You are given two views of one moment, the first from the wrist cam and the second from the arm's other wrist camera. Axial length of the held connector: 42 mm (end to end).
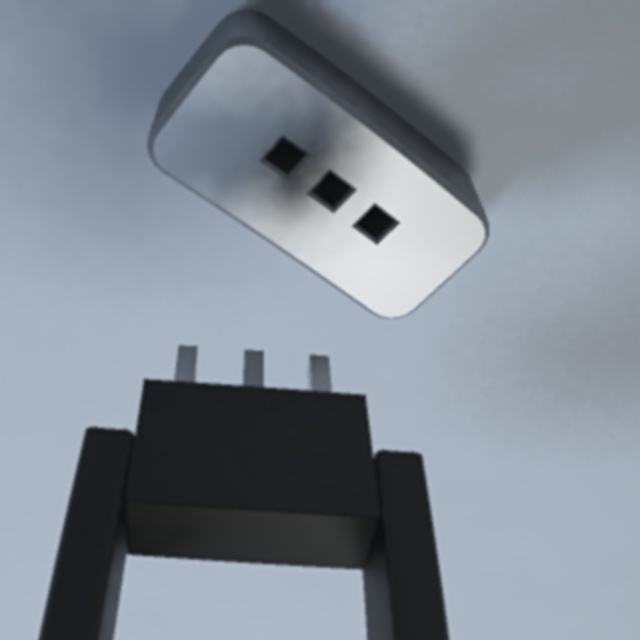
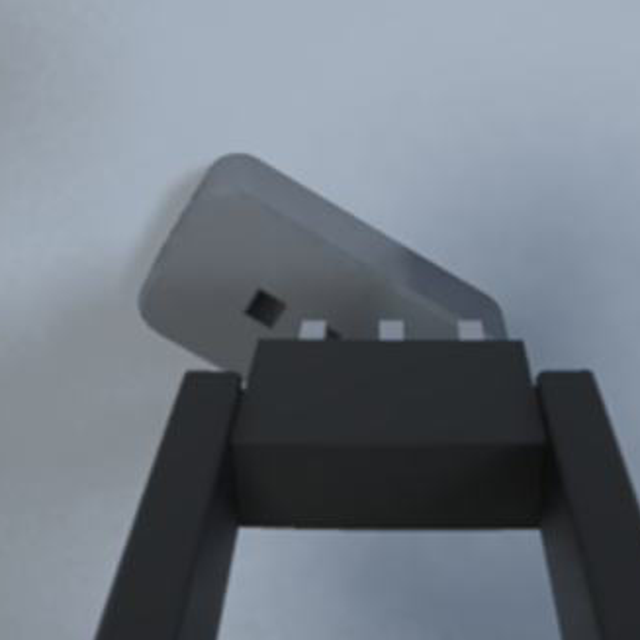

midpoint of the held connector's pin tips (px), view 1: [253, 357]
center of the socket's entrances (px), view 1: [331, 191]
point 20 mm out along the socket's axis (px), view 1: [337, 240]
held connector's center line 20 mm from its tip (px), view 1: [251, 433]
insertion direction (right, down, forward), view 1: [0.05, -0.71, 0.71]
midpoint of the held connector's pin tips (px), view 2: [391, 331]
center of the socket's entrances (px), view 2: [319, 342]
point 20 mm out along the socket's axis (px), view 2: [312, 395]
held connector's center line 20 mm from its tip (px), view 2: [390, 396]
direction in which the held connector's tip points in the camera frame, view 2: [0.02, -0.32, 0.95]
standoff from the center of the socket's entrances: 32.6 mm
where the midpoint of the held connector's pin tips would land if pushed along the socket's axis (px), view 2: [391, 250]
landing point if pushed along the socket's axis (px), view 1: [256, 263]

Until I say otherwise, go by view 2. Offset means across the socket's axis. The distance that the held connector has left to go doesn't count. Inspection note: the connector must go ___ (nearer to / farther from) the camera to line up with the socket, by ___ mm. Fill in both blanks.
Farther from, 20.0 mm

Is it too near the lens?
Yes

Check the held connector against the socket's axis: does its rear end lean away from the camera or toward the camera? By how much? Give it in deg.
1° toward

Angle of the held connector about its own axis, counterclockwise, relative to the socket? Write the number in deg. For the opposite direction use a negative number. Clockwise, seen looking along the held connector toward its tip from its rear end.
33

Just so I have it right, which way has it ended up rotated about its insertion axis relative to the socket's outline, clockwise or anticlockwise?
Anticlockwise

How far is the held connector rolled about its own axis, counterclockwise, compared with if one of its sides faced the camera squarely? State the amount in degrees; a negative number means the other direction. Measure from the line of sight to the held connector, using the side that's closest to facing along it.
1
